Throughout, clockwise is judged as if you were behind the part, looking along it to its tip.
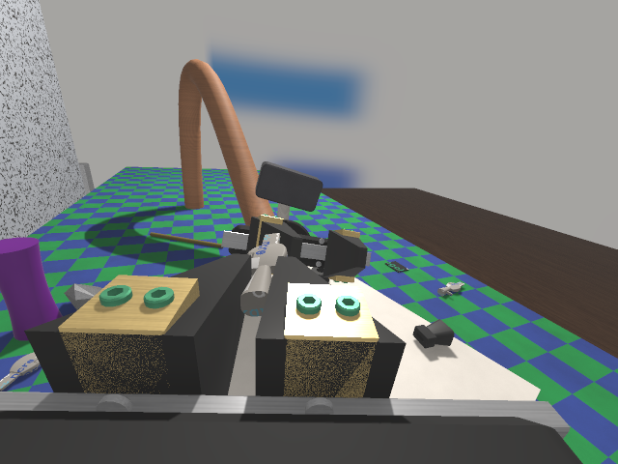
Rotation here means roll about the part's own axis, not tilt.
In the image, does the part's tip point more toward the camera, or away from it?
away
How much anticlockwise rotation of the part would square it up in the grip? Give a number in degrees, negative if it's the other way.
-12
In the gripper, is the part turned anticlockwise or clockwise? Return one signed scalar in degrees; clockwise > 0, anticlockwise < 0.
-12
